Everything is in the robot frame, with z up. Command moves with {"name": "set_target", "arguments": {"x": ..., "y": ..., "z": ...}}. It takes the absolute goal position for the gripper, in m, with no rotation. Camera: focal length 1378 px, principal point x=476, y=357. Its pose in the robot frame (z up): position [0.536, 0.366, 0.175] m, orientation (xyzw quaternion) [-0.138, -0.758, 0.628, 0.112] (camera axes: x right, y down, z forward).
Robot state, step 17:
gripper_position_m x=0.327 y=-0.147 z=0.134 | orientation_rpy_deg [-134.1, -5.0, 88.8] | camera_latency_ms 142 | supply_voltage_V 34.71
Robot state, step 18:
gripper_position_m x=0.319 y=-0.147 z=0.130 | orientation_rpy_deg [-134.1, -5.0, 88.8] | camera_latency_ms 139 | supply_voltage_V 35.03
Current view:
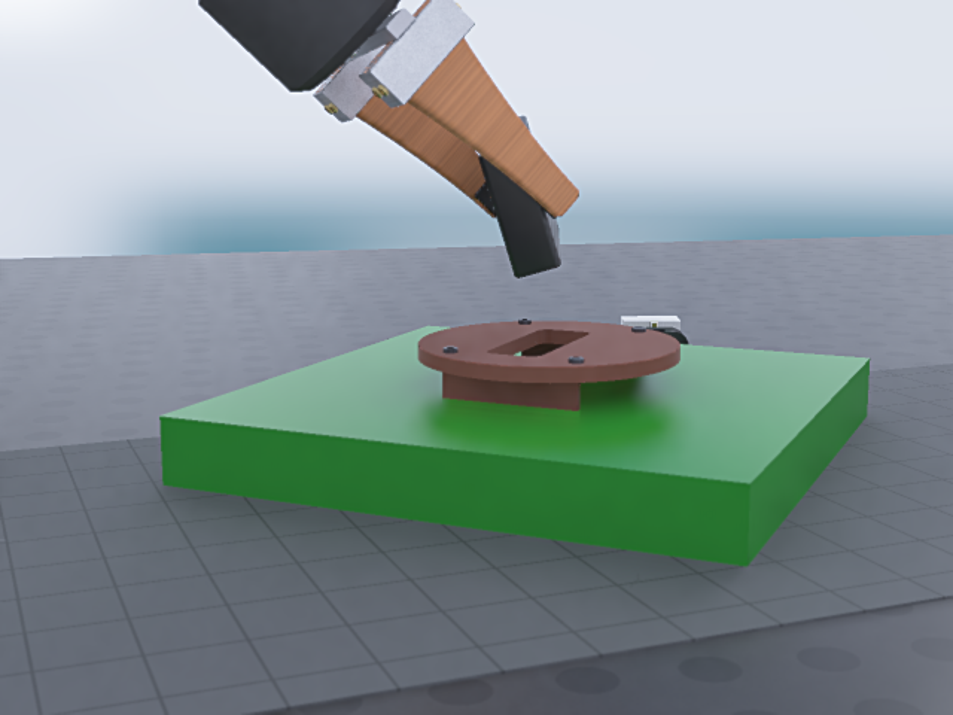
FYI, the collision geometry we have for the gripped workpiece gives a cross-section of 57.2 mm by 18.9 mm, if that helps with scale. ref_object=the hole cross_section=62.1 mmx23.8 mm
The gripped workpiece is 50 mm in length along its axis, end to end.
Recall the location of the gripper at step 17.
x=0.327 y=-0.147 z=0.134
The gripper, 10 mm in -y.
{"name": "set_target", "arguments": {"x": 0.319, "y": -0.157, "z": 0.130}}
